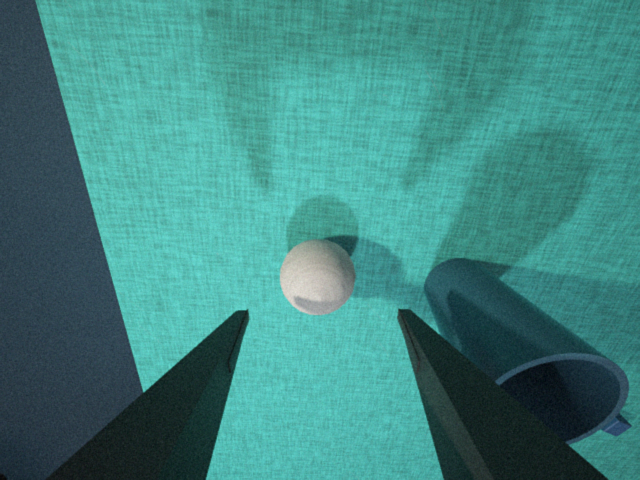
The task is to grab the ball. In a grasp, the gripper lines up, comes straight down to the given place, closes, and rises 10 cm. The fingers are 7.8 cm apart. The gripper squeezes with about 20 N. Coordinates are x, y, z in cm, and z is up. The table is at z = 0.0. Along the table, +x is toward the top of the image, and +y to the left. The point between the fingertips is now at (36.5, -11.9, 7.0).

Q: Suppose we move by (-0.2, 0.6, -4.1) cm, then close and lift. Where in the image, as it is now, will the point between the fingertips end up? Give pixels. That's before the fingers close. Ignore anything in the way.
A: (314, 276)

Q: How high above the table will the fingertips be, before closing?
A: 2.9 cm

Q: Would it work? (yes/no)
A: yes

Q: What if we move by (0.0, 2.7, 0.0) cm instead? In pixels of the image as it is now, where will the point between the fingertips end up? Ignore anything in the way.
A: (272, 313)

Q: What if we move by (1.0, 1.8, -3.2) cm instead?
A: (293, 266)

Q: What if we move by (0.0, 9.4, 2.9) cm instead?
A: (107, 356)

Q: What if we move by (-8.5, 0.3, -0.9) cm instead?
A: (317, 406)

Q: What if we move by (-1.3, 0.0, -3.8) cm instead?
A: (322, 292)

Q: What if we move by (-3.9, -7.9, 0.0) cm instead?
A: (458, 368)

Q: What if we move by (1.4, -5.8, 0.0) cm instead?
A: (437, 292)

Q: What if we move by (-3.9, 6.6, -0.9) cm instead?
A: (215, 355)
